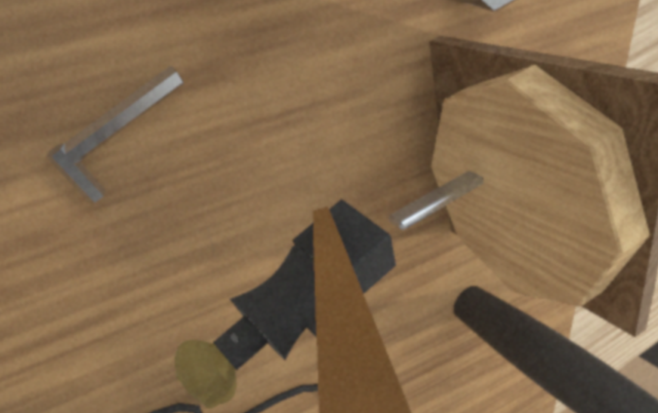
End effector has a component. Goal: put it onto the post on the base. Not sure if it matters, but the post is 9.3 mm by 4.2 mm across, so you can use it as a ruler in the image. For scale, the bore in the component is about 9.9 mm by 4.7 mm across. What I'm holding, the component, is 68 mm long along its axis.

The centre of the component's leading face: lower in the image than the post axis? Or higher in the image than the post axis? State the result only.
higher
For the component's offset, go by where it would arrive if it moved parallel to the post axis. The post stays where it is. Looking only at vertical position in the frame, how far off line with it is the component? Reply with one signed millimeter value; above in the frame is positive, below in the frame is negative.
+1.6 mm
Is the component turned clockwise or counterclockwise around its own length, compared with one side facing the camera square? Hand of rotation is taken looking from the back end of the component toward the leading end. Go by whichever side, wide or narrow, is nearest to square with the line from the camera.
counterclockwise
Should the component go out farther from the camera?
Yes
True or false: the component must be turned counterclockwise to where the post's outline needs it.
True
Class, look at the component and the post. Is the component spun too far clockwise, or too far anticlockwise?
clockwise
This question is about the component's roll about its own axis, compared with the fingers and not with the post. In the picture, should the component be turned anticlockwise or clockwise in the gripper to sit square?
anticlockwise
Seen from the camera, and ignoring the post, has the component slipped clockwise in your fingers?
Yes
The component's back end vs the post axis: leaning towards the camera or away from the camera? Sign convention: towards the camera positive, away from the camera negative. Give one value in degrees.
-2
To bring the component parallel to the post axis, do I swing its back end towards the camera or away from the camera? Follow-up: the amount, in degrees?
towards, 2°
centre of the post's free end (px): [394, 223]
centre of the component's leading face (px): [369, 232]
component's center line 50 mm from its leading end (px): [238, 344]
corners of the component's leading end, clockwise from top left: [340, 197], [391, 234], [397, 266], [349, 230]
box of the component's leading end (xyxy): [340, 197, 397, 266]
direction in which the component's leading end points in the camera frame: [0.75, -0.64, 0.18]
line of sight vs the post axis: 66°
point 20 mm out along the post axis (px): [349, 248]
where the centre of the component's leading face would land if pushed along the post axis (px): [436, 194]
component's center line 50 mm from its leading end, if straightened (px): [219, 317]
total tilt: 11°
